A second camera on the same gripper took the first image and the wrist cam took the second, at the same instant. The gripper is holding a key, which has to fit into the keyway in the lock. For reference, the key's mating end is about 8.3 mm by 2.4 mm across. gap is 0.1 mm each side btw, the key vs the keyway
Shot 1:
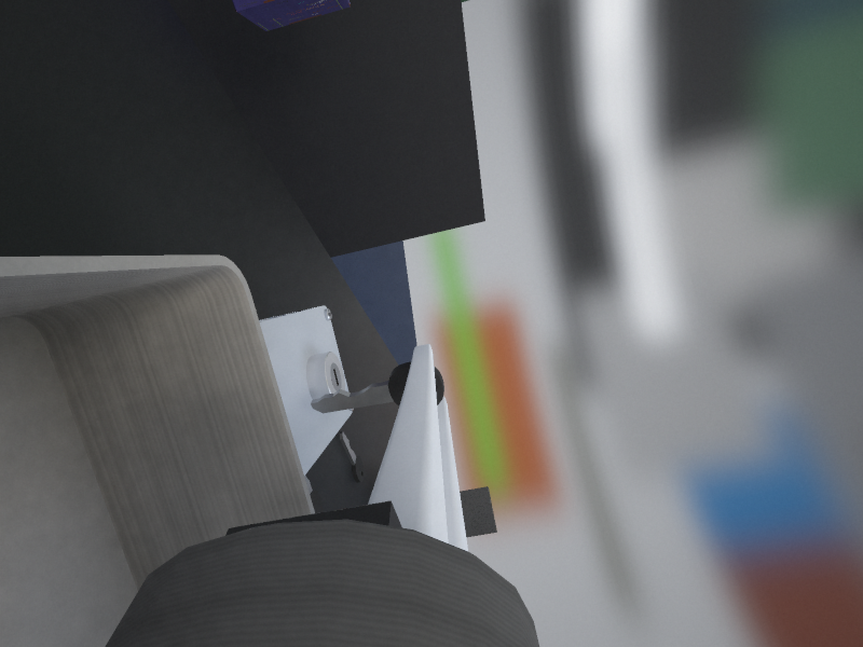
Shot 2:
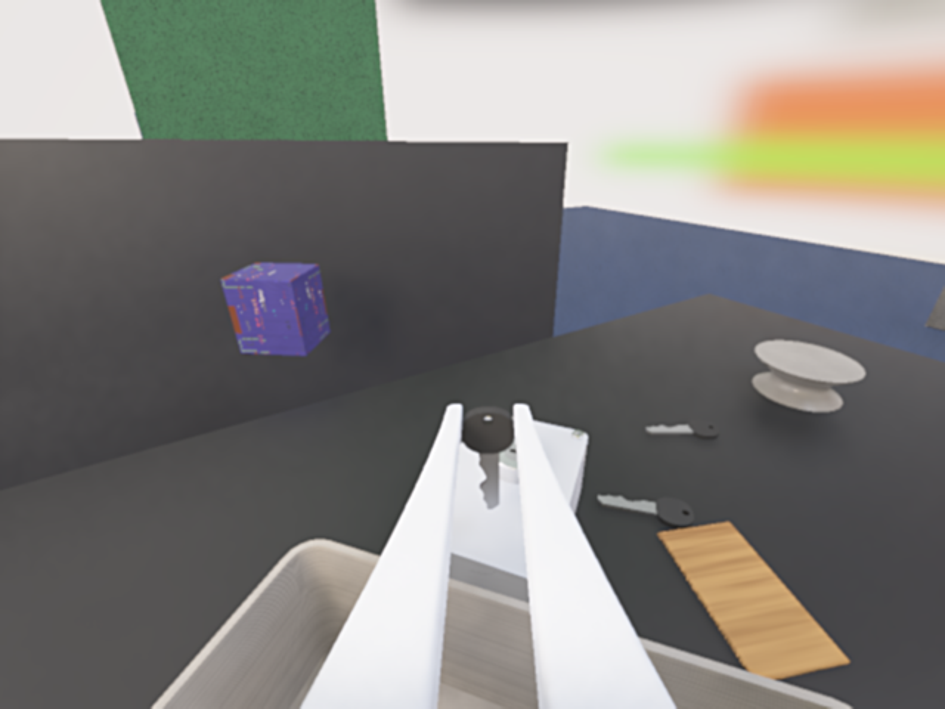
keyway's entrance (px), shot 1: (336, 377)
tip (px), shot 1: (312, 404)
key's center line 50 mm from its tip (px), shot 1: (438, 382)
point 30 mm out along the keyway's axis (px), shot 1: (395, 364)
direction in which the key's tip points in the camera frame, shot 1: [-0.97, 0.19, 0.18]
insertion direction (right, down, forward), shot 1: [-0.97, 0.21, 0.09]
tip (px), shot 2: (490, 506)
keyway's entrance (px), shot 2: (518, 452)
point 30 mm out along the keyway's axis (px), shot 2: (520, 401)
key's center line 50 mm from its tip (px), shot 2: (487, 413)
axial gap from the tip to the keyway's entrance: 3.3 mm
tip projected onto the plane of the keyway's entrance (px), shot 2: (489, 512)
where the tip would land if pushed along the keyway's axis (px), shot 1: (304, 405)
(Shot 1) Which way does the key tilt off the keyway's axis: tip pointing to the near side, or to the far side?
far side
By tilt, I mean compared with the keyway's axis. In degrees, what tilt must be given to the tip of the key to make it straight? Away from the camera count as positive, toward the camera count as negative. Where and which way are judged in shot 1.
-5°
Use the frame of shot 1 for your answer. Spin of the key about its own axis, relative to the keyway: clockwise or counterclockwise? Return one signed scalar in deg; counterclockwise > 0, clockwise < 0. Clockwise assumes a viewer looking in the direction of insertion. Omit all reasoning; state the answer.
21
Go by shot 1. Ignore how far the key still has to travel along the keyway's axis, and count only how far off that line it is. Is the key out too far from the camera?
No
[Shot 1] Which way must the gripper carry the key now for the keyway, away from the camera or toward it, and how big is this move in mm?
Away from the camera, 41.1 mm.
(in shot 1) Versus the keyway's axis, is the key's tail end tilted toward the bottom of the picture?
yes
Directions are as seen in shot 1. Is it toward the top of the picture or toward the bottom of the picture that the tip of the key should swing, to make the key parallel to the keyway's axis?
down
